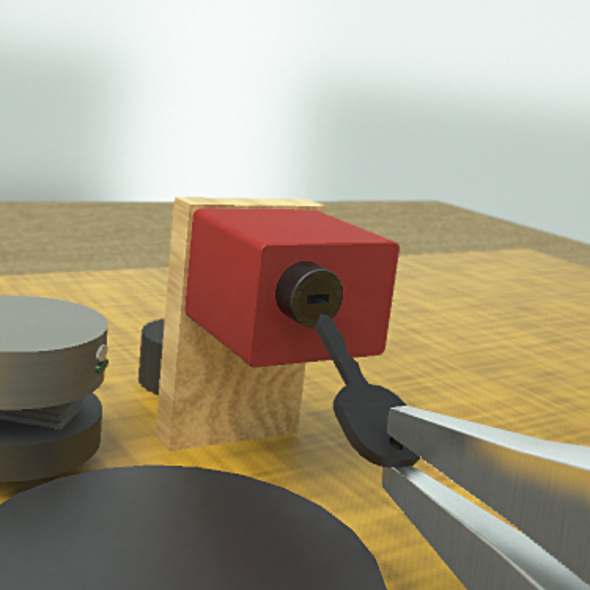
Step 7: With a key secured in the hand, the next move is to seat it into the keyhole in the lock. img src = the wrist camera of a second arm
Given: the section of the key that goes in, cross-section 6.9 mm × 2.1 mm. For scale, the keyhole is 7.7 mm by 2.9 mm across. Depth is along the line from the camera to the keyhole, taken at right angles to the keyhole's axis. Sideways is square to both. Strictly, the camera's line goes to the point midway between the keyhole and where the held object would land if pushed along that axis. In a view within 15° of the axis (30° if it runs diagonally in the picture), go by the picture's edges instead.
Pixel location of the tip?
[321, 316]

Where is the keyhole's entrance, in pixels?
[317, 299]

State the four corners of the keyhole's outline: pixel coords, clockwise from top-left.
[307, 294], [329, 293], [328, 303], [306, 304]

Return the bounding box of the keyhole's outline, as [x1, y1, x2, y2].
[306, 293, 329, 304]

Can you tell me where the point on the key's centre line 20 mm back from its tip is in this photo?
[351, 372]

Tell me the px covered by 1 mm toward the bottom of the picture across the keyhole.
3.4

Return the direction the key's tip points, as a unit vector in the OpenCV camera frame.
[-0.38, -0.68, 0.62]

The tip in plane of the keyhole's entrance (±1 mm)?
no

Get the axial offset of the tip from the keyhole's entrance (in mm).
16.1

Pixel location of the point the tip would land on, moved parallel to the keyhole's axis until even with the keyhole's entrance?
[292, 299]

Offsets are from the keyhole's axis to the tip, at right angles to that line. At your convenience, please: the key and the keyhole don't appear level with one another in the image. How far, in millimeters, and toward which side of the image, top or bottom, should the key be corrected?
Toward the top, 3.9 mm

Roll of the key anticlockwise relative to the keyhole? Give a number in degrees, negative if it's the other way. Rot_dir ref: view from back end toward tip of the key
-11

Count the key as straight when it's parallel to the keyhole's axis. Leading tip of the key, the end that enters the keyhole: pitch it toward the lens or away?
Away

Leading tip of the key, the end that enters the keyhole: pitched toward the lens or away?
Toward the lens

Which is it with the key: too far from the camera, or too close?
Too close to the camera, 7.7 mm.

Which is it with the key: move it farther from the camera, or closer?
Move it farther from the camera, 7.7 mm.

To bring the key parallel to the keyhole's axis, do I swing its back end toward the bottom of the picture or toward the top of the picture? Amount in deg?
25° up

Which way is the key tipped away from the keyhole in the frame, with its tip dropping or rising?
rising

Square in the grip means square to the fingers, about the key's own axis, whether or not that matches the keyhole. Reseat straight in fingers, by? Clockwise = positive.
-11°
